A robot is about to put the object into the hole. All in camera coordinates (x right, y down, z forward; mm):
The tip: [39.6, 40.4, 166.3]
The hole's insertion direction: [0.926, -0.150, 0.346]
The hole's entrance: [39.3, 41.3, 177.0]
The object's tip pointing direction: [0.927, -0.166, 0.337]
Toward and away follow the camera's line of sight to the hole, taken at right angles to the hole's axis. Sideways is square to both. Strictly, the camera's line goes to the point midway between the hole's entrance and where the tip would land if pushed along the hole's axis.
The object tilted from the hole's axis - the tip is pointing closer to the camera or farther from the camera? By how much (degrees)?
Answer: closer, 1°

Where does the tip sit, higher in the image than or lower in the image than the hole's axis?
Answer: lower

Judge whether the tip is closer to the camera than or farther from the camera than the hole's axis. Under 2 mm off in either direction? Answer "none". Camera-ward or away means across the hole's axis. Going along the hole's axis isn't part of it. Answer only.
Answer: closer

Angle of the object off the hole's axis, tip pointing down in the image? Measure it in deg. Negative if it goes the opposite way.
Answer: -1
